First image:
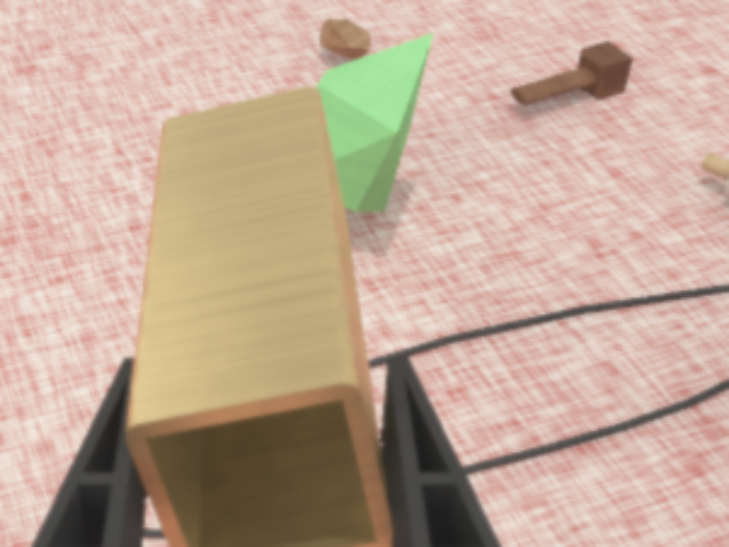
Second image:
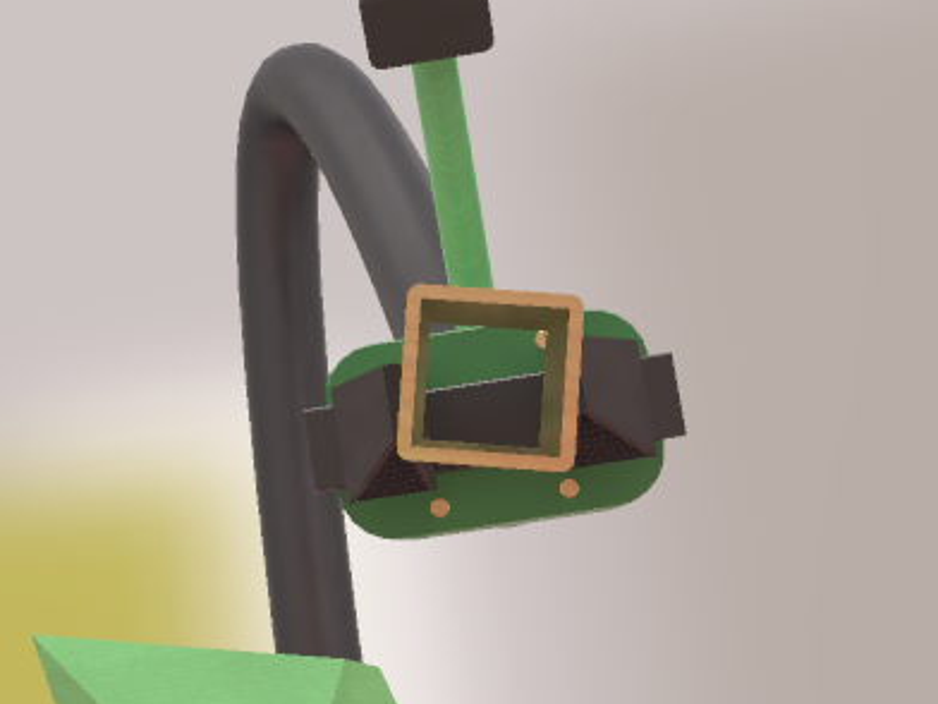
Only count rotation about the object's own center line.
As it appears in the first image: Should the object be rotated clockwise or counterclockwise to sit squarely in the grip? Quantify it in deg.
13 degrees clockwise
